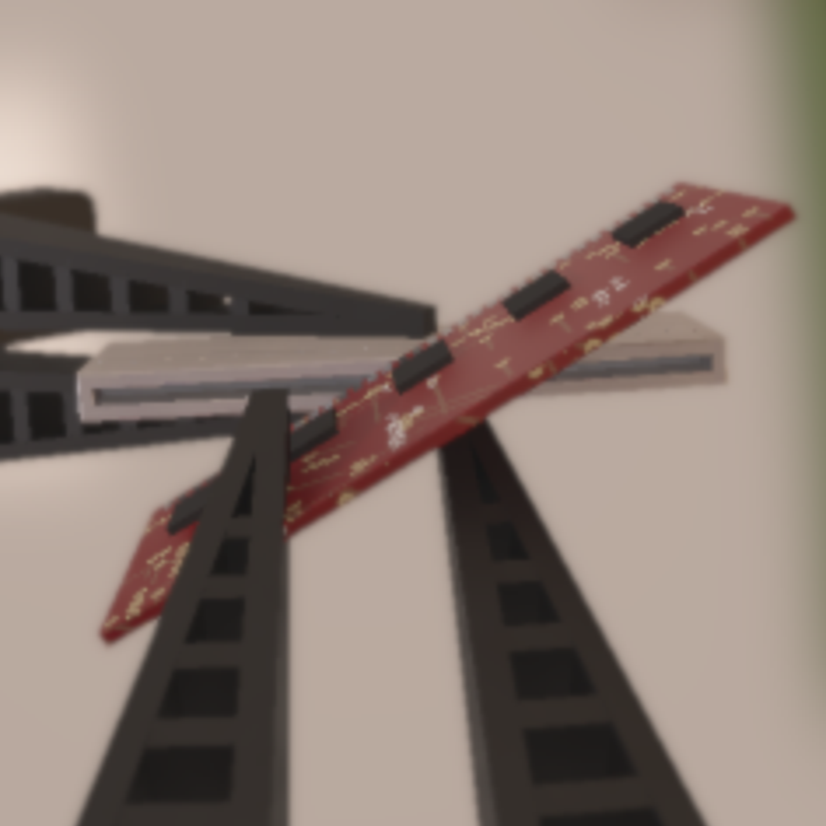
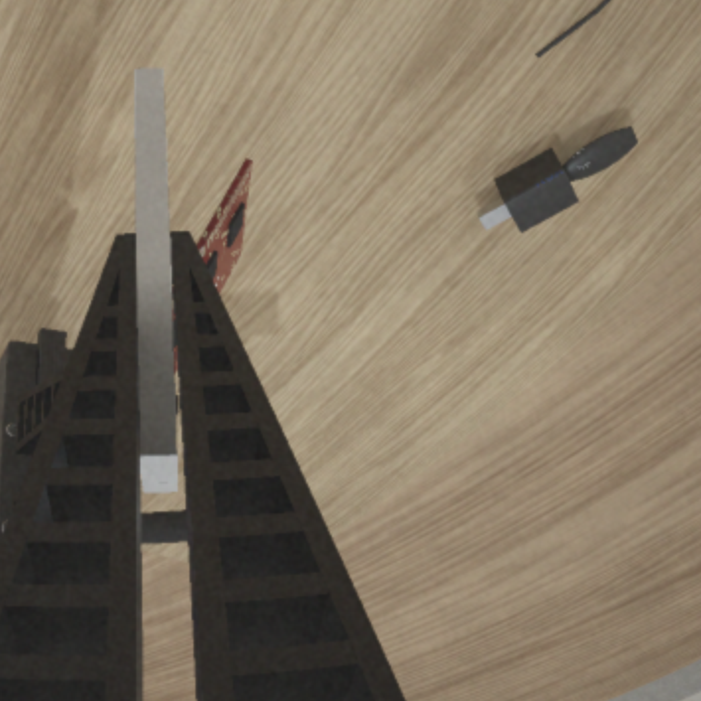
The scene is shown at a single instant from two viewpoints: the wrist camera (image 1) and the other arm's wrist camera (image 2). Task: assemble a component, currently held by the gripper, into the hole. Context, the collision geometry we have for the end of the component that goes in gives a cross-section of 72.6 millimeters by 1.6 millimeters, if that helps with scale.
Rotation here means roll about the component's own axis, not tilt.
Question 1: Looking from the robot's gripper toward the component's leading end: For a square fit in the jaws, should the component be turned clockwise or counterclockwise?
Clockwise
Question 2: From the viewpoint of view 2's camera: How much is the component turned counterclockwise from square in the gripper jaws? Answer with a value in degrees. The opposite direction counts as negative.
-29.2
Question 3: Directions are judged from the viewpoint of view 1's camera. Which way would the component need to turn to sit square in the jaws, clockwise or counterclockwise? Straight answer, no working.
Clockwise
